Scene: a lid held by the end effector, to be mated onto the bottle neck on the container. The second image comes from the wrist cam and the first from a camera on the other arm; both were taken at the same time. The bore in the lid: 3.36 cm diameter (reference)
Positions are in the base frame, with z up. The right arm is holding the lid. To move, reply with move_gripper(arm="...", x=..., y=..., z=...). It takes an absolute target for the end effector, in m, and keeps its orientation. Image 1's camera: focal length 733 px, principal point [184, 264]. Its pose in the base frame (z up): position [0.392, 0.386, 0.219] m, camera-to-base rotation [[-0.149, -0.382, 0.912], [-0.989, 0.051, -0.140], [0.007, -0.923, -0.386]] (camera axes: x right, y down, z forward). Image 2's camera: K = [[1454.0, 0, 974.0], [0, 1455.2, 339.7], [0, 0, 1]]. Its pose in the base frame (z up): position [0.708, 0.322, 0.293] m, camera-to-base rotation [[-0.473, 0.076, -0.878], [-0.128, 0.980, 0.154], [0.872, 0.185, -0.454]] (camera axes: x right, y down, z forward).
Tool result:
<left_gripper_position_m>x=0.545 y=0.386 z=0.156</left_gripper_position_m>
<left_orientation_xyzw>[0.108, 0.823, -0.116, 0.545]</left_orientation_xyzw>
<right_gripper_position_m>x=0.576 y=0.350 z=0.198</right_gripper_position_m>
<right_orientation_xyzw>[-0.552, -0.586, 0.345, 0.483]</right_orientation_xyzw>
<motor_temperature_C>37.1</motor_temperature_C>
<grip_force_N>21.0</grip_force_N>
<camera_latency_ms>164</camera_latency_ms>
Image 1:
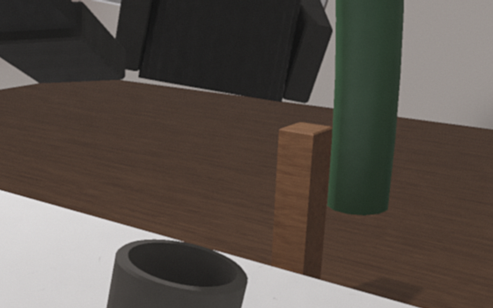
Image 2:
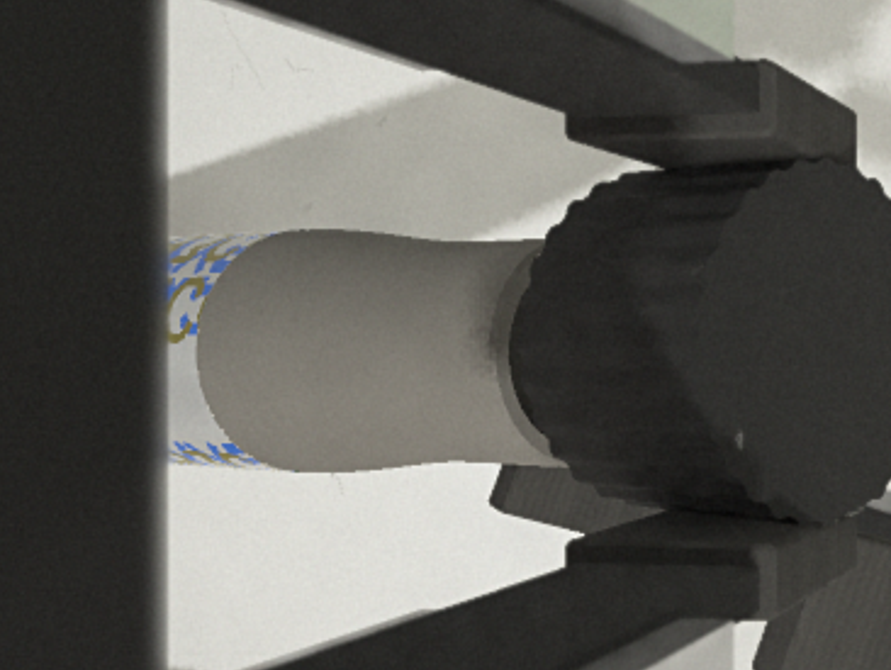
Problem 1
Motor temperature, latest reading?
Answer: 37.1 C
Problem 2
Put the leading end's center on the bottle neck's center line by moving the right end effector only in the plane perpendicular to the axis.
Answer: move_gripper(arm="right", x=0.548, y=0.354, z=0.199)
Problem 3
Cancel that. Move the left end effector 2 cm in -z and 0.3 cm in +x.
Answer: move_gripper(arm="left", x=0.548, y=0.386, z=0.136)
